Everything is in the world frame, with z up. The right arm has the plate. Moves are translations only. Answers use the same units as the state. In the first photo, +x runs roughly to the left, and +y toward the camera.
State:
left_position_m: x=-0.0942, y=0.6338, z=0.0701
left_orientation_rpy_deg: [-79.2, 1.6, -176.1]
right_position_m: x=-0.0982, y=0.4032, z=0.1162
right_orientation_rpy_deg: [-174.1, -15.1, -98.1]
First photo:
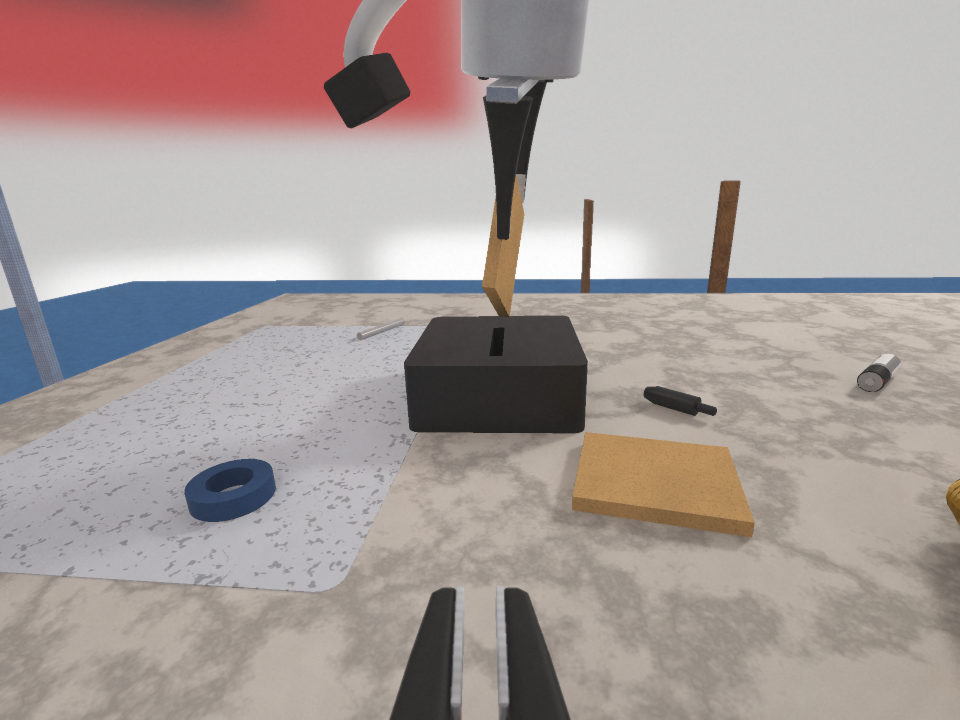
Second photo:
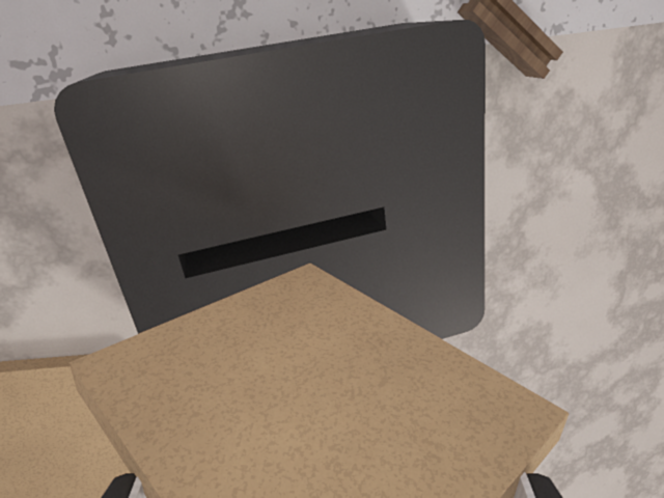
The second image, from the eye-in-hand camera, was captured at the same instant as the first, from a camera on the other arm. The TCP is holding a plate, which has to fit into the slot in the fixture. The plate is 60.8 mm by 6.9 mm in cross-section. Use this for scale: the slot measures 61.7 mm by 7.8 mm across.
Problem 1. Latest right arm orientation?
[-174.1, -15.1, -98.1]

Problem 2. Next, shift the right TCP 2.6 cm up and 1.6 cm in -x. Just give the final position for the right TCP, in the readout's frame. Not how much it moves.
x=-0.1142, y=0.4032, z=0.1422
